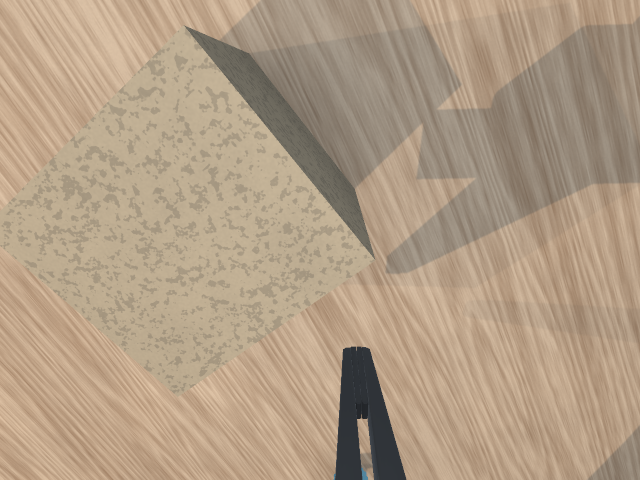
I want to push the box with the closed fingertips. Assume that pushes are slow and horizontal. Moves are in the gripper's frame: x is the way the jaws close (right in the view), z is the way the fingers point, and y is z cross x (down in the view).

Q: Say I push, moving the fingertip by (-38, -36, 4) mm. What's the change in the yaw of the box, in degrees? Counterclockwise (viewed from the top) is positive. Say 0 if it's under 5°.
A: -9

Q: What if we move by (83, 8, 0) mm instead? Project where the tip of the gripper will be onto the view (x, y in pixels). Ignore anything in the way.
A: (569, 366)

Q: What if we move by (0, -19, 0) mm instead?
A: (356, 315)

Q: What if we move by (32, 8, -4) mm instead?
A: (439, 375)
